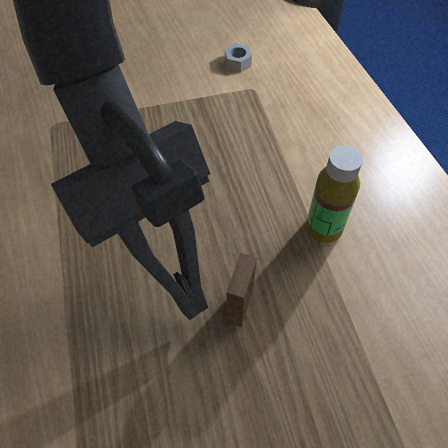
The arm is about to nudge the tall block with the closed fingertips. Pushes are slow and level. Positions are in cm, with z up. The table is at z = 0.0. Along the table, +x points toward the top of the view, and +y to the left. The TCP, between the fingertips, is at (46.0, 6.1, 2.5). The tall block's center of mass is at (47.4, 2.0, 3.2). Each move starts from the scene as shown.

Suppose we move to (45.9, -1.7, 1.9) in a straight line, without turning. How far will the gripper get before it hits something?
About 1.6 cm

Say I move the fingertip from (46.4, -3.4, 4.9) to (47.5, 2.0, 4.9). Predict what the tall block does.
It starts to tip over.

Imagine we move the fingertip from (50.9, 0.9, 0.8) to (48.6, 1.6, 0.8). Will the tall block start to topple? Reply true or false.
false

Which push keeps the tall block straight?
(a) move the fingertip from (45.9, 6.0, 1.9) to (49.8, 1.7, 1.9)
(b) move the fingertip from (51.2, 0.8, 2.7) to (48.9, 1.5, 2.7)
(b)

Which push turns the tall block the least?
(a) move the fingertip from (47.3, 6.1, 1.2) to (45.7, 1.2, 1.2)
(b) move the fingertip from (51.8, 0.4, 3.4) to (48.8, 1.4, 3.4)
(b)

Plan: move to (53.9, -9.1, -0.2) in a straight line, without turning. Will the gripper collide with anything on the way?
Yes

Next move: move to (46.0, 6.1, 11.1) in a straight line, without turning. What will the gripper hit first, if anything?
Nothing
